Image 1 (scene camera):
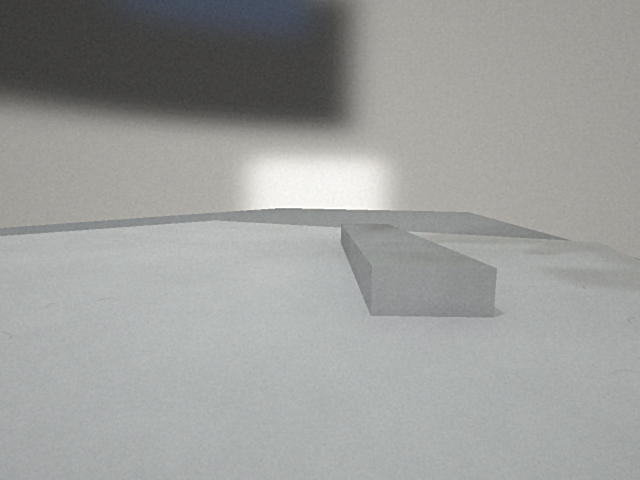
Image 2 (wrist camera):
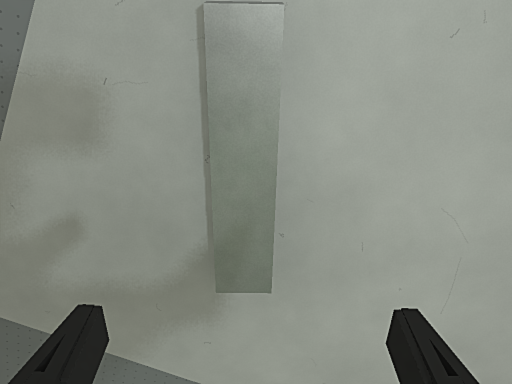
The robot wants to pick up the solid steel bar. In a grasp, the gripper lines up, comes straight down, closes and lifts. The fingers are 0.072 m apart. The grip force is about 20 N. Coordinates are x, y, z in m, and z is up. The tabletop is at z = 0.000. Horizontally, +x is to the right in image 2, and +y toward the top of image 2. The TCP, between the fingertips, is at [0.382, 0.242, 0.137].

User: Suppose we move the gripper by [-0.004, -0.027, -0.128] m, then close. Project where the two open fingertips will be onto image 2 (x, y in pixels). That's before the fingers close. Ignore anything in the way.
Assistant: [179, 184] and [307, 186]

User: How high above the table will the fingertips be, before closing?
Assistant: 0.010 m

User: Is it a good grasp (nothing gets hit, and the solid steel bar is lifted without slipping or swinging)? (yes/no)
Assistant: yes

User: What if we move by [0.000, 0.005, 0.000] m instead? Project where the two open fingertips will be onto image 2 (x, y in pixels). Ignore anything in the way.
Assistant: [102, 307] and [392, 310]

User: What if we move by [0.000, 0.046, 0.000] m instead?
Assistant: [66, 157] and [424, 163]

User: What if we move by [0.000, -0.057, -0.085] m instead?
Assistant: [180, 276] and [322, 277]

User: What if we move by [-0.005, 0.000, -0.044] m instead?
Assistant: [132, 225] and [337, 228]

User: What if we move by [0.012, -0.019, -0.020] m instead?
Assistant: [175, 316] and [399, 319]
